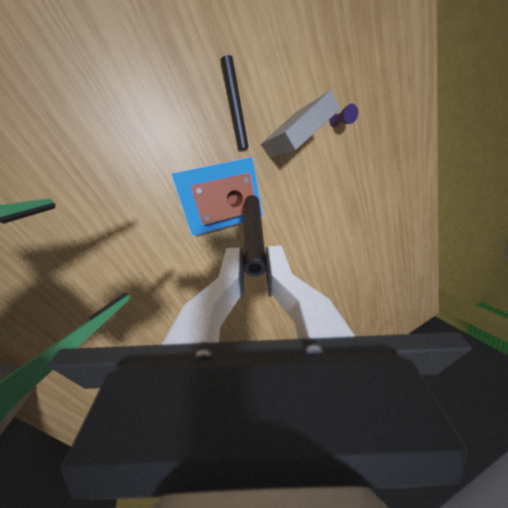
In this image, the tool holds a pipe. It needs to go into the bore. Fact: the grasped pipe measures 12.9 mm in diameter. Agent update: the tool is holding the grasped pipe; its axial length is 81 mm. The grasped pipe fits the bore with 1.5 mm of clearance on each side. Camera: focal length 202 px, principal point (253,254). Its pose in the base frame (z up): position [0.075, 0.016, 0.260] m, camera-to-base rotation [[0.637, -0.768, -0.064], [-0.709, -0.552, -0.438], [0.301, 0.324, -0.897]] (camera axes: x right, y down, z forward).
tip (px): (252,202)
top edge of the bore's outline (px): (234,190)
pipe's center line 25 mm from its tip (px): (252,216)
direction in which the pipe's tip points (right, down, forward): [-0.02, -0.64, 0.77]
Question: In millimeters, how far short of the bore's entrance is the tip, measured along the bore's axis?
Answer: Unclear from nearly end-on: probably 11 to 32 mm. A look from the side would settle it.
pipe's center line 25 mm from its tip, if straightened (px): (262,205)
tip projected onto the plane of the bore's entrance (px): (243,199)
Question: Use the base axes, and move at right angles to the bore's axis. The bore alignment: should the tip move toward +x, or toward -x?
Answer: -x
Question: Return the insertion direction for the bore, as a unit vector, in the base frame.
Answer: [0.00, 0.00, -1.00]
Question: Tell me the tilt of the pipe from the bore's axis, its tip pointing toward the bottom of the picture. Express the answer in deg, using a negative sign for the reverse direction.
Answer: -20
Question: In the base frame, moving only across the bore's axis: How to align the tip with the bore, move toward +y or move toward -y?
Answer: +y
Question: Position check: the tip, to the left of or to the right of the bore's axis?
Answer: right
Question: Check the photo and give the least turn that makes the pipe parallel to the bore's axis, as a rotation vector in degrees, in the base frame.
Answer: [-2, 25, 0]
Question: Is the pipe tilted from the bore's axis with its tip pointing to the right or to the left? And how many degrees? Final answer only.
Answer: 15° right
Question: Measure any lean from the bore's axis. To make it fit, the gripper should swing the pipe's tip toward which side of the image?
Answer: Left
